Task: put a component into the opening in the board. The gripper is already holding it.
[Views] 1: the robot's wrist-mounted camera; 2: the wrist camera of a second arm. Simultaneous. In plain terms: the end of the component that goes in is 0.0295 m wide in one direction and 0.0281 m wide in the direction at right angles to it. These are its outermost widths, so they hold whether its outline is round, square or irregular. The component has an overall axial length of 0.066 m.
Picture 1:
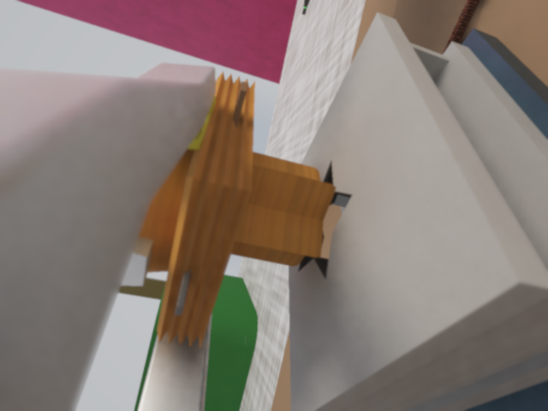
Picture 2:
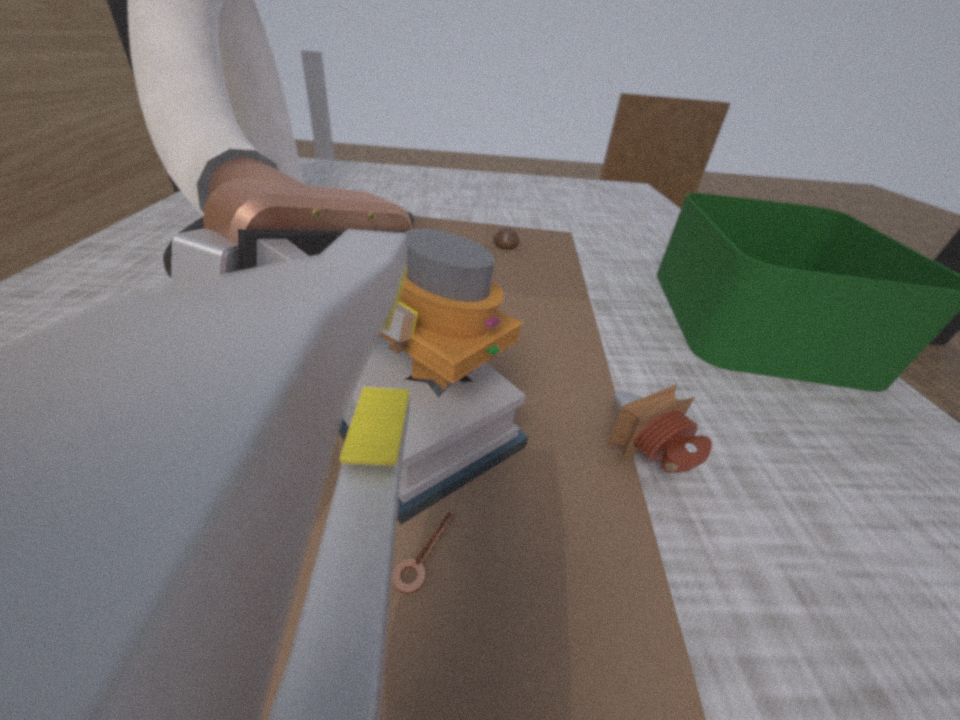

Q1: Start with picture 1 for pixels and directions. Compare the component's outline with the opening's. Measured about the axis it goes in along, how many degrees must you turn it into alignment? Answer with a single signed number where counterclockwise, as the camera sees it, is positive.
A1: -11 degrees
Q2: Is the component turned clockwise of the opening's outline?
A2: No.
